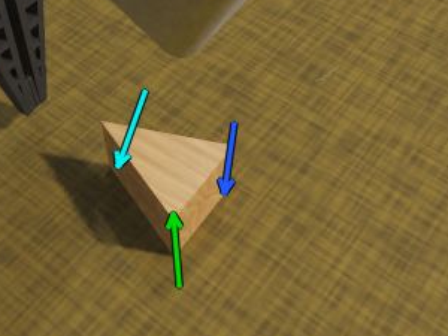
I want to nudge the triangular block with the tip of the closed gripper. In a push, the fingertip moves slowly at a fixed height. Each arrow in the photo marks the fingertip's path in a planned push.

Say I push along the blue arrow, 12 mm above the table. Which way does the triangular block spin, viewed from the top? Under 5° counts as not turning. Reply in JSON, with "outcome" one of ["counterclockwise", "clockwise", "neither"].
{"outcome": "clockwise"}
